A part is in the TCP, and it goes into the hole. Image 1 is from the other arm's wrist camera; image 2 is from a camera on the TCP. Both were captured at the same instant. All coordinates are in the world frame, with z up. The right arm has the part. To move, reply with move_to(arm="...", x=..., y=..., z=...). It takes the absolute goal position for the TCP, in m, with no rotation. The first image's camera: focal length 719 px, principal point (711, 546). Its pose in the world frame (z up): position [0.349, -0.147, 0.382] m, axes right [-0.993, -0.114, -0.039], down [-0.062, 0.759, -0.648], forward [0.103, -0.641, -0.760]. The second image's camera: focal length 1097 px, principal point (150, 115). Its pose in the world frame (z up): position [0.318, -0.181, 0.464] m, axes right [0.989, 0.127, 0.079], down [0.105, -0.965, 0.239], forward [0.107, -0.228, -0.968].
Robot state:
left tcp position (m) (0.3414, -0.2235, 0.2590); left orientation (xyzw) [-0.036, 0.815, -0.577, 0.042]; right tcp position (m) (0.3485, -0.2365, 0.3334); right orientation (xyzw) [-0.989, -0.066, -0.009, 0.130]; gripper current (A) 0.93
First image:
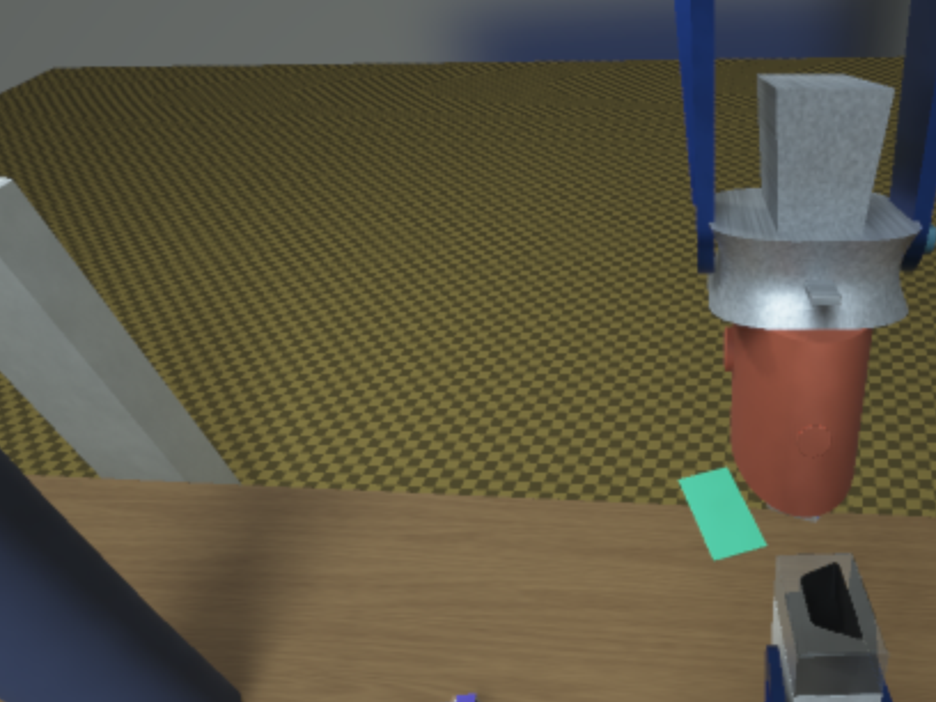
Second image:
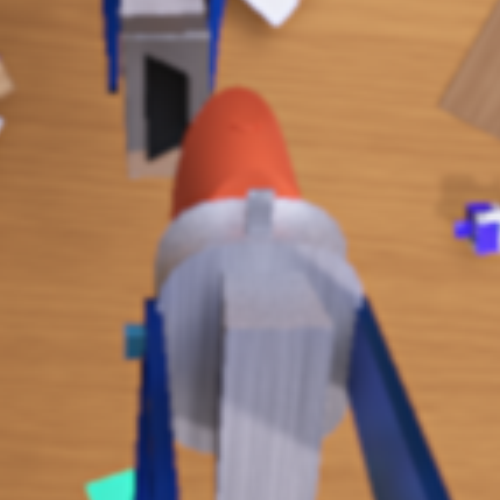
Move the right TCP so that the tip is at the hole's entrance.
move_to(arm="right", x=0.3404, y=-0.2302, z=0.3133)
